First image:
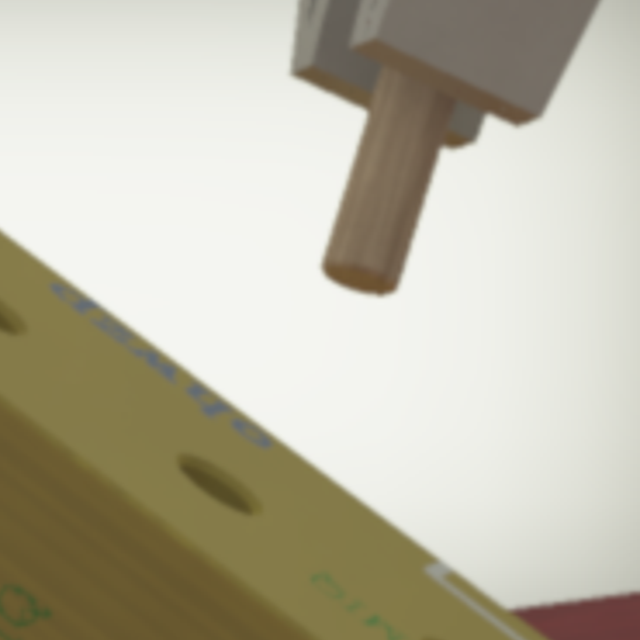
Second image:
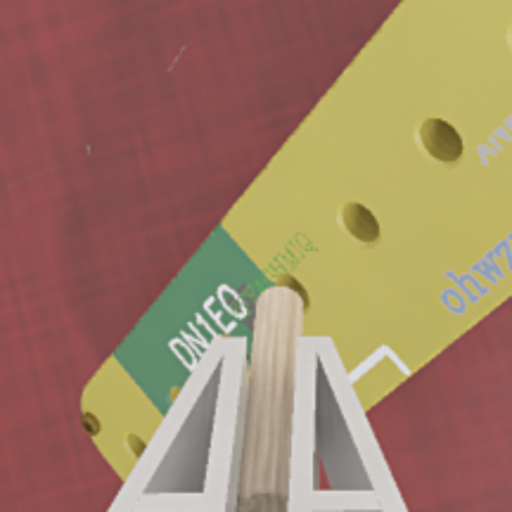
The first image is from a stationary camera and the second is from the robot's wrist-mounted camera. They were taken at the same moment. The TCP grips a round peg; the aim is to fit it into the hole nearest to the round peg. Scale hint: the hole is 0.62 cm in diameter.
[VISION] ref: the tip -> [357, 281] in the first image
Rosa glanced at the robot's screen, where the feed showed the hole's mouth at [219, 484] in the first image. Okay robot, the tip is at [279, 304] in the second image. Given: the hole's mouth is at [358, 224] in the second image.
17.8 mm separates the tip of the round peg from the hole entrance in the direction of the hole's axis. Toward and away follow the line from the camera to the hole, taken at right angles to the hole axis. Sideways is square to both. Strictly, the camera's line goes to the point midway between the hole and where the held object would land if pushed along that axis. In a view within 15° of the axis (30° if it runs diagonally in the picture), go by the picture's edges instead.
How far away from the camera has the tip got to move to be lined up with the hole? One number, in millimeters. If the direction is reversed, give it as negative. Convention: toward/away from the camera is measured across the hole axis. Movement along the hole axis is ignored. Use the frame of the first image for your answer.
-0.1
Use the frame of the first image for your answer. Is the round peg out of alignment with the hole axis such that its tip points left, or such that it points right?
Right
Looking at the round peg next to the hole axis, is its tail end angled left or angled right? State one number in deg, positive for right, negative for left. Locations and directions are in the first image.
-16
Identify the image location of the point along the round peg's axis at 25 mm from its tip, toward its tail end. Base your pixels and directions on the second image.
[268, 464]
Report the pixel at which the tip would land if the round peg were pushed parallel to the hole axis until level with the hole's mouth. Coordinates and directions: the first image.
[221, 485]
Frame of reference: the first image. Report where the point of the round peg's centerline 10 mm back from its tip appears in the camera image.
[398, 151]
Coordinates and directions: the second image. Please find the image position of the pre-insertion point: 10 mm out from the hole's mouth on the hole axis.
[315, 267]
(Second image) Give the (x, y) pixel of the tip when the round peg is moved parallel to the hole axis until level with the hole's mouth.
[358, 225]
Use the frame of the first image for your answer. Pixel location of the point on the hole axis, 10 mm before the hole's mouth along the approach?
[295, 371]
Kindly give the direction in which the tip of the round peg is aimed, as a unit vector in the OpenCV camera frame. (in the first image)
[-0.31, 0.92, -0.24]
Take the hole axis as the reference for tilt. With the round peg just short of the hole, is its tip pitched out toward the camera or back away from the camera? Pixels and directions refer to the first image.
Out toward the camera
